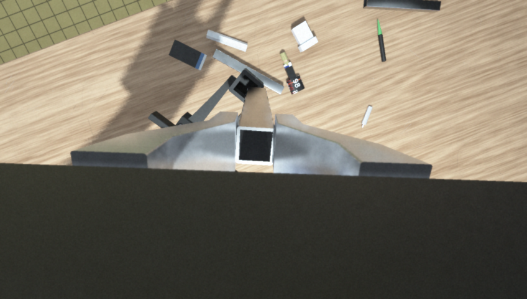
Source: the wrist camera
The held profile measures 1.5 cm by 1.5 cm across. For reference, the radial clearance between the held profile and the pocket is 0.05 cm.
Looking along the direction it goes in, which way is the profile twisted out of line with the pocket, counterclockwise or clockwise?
It's twisted 36° counterclockwise out of line.

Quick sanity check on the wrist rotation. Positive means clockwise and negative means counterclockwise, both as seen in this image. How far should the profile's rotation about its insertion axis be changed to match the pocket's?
36°

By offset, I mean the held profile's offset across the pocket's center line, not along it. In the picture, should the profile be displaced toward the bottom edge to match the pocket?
No

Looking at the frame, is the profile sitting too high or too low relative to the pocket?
Too low

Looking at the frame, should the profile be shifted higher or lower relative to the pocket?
Higher

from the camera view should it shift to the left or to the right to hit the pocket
to the left

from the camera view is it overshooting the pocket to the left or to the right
to the right

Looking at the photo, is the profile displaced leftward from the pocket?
No
